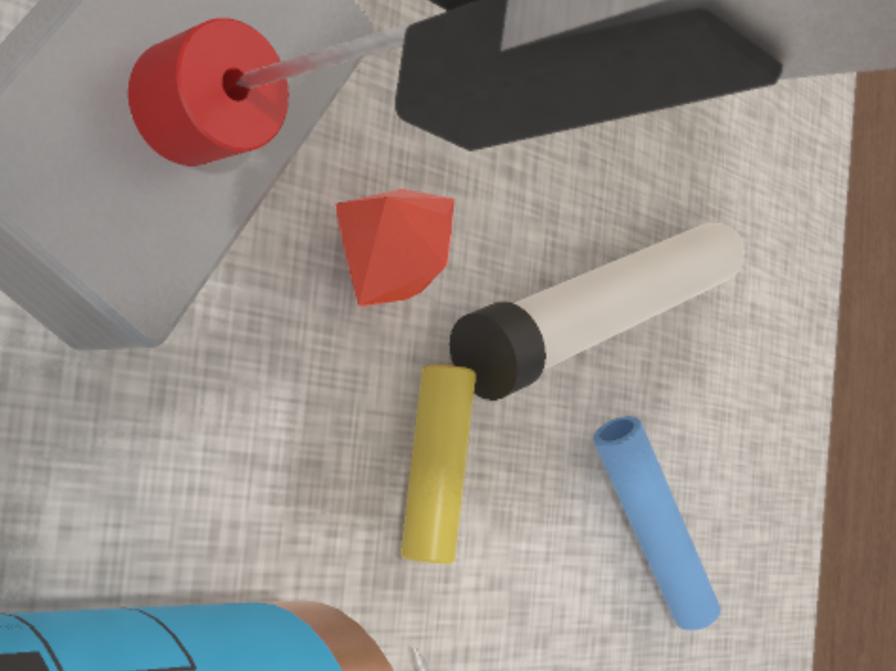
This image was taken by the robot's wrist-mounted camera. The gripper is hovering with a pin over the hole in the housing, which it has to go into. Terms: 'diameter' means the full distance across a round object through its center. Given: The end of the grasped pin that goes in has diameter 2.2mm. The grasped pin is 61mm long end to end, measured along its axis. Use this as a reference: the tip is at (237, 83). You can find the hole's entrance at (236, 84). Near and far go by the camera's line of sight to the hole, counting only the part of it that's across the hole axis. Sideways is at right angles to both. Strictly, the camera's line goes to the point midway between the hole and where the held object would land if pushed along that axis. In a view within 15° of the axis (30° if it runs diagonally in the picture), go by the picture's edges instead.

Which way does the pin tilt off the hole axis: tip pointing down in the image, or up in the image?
up
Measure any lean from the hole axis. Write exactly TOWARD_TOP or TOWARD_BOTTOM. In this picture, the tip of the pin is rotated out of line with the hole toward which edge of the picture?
TOWARD_TOP
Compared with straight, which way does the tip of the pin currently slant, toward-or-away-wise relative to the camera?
Away from the camera
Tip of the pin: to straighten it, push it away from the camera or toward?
Toward
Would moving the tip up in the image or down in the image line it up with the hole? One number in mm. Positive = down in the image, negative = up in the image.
0.1
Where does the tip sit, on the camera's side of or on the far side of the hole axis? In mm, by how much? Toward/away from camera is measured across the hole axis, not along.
0.1 mm to the far side
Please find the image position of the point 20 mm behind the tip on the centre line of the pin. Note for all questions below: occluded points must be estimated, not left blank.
(319, 59)
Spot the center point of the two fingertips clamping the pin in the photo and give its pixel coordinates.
(449, 29)
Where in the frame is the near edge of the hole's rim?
(224, 89)
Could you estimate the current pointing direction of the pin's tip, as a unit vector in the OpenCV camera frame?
[-0.62, -0.09, 0.78]
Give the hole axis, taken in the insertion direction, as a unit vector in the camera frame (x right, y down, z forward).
[-0.66, -0.02, 0.75]
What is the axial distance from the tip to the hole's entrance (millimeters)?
0.2
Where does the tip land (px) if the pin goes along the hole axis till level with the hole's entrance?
(236, 83)
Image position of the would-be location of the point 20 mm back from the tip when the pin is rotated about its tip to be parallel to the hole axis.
(327, 50)
